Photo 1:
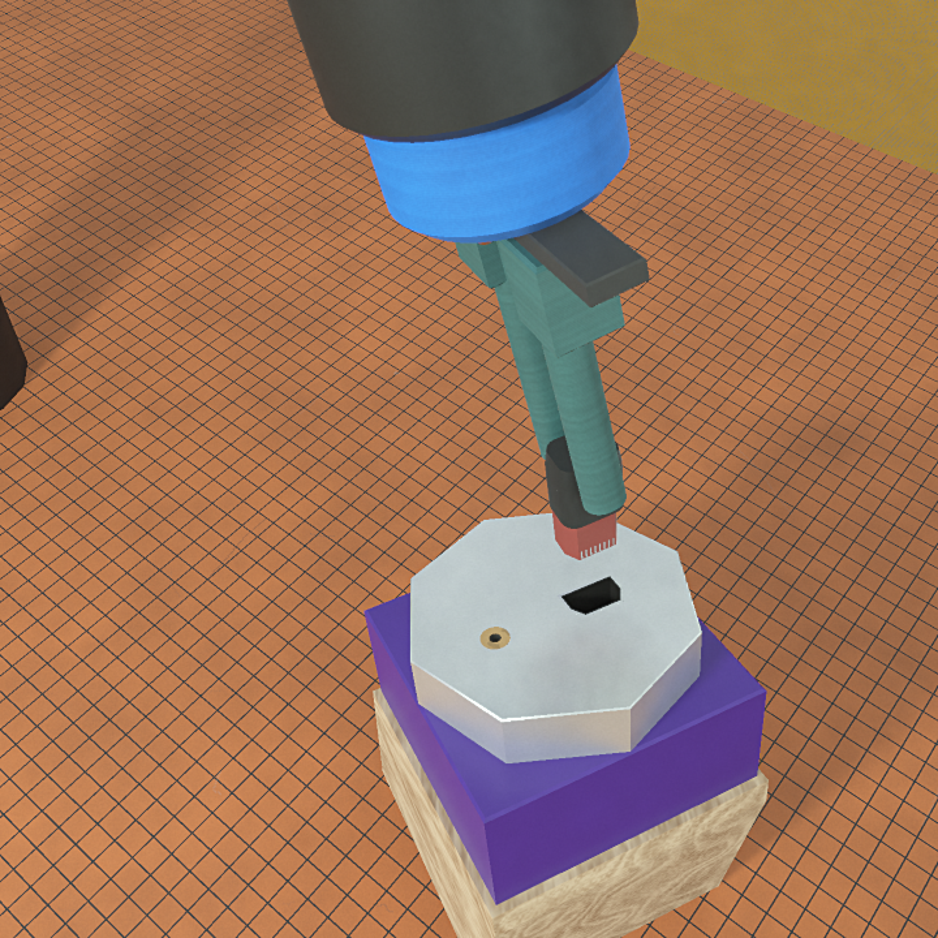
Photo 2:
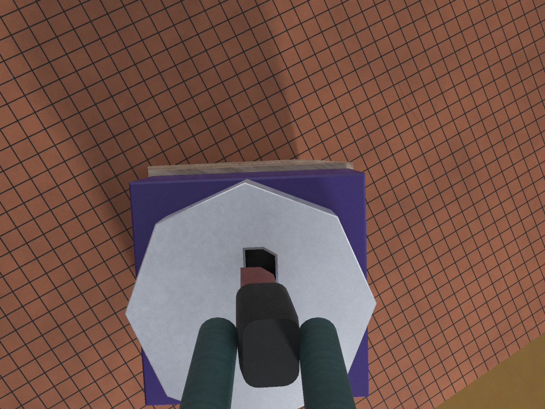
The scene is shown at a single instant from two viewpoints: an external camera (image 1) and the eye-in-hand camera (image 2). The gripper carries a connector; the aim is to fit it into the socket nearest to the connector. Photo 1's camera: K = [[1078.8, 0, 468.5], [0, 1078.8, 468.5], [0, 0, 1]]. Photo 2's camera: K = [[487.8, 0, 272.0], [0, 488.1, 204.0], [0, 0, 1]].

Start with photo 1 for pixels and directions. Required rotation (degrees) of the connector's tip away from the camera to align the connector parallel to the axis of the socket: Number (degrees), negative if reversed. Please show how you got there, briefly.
Tip at [589, 540]
10 mm back along its center line: [587, 520]
If it were straight, that would be at [588, 517]
The difference has a component of 2.9 px towards the camera
At about 2.06 px/mm, that's 2.9 / 2.06 = 1.4 mm
Its back end leans asin(1.4 / 10) = 8° that way, so its tip points away from the camera
Answer: -8
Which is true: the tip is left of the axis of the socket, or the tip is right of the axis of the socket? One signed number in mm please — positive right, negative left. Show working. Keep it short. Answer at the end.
Tip at [589, 540], socket at [594, 596]
Gap along the axis ≈ 24.6 mm
Pushed straight in, it lands at [591, 595]
Its miss has a component of 2.8 px left
Scale that way ≈ 2.99 px/mm
Offset = 2.8 / 2.99 = 0.9 mm
Answer: -0.9
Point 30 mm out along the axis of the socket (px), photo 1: [592, 529]
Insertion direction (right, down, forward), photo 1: [0.10, 0.79, 0.61]
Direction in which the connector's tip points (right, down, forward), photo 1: [0.13, 0.69, 0.71]
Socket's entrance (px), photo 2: [260, 273]
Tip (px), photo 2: [257, 292]
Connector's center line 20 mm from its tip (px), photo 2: [262, 317]
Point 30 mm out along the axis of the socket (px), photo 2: [259, 295]
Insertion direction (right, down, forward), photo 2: [-0.01, -0.12, 0.99]
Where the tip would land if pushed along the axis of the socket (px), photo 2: [258, 274]
